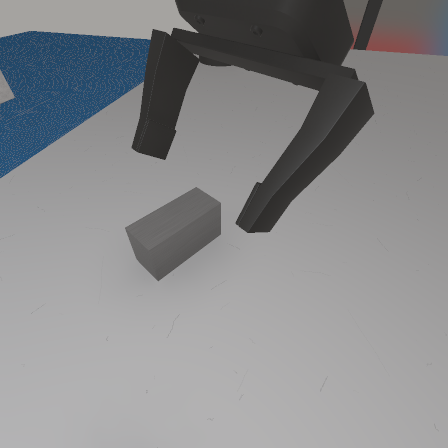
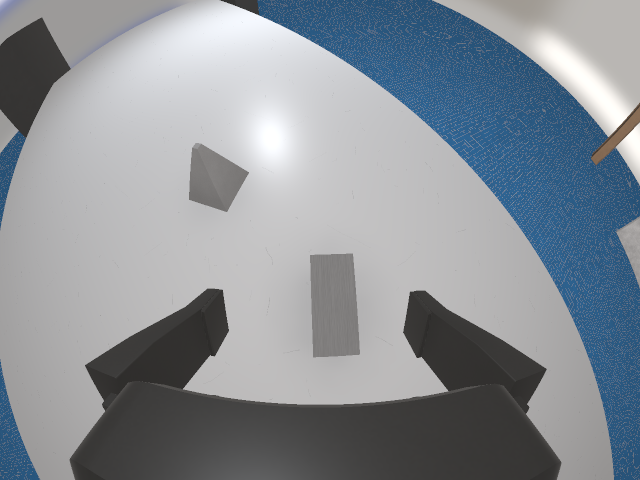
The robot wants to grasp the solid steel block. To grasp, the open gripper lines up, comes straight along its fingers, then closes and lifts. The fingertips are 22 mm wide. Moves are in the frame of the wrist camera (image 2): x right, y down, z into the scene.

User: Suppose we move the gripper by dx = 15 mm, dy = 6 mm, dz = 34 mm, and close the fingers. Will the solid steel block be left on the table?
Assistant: No

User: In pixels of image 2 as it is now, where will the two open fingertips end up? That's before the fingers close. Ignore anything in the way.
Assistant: (271, 305) and (410, 304)

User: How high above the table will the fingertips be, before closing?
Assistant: 22 mm

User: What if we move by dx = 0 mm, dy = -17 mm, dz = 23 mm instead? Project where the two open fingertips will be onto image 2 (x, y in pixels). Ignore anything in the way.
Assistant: (239, 268) and (393, 270)

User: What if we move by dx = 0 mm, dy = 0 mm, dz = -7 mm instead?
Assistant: (220, 315) and (411, 316)

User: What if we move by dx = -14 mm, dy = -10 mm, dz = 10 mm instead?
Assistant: (206, 285) and (372, 289)

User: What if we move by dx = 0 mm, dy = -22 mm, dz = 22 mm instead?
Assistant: (238, 260) and (394, 261)

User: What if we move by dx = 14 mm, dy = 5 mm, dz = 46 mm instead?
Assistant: (272, 299) and (402, 298)

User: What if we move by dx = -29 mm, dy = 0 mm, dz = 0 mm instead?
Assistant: (175, 306) and (345, 315)
